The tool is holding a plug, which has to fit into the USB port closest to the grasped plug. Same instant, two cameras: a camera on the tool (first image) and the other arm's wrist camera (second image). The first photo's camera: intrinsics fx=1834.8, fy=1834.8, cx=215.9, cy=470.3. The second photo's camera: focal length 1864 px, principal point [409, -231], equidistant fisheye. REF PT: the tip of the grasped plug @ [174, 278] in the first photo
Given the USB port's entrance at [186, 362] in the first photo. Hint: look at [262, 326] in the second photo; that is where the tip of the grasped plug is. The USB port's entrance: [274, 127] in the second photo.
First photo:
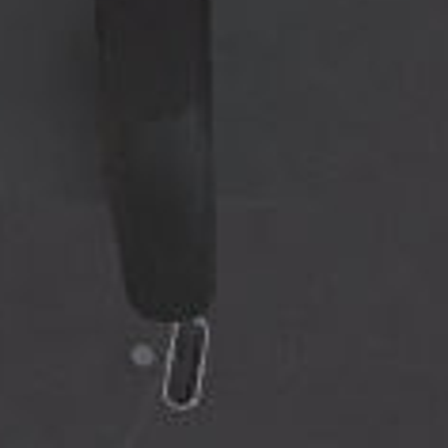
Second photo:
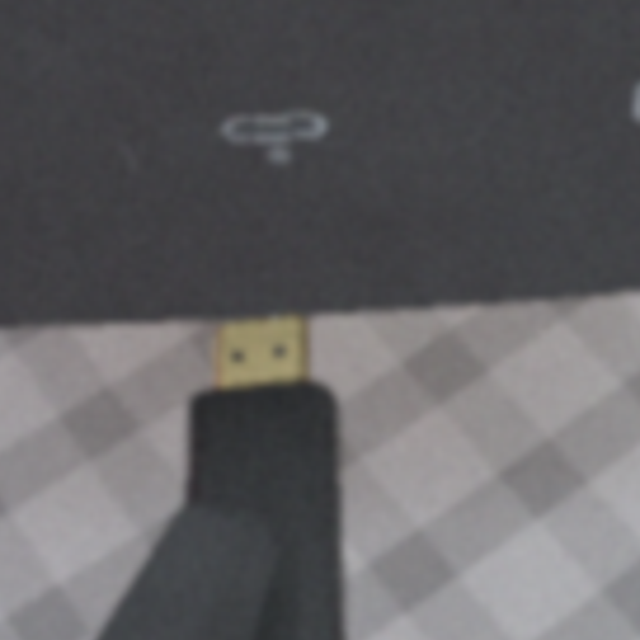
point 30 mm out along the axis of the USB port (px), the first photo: [175, 251]
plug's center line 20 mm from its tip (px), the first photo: [165, 187]
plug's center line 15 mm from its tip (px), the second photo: [263, 486]
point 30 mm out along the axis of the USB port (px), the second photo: [276, 426]
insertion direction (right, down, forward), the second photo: [-0.04, -0.71, 0.70]
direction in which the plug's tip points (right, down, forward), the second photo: [-0.04, -0.71, 0.70]
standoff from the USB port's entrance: 20 mm
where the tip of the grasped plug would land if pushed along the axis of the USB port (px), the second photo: [262, 132]
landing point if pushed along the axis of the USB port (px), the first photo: [181, 350]
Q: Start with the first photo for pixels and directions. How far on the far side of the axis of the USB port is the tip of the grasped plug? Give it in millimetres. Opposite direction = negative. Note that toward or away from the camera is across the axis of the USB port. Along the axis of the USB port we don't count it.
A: 1
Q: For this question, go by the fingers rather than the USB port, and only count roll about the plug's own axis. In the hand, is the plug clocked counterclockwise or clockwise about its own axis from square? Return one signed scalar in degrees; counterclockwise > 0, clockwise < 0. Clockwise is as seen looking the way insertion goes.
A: 0
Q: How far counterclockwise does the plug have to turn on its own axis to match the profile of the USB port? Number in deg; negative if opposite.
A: -9
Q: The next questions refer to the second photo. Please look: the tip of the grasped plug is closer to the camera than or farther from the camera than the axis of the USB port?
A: farther
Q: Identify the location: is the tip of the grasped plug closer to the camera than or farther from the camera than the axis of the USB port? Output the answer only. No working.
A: farther
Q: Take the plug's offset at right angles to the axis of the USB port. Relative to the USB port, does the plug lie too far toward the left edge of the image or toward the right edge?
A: It lies too far toward the left edge.
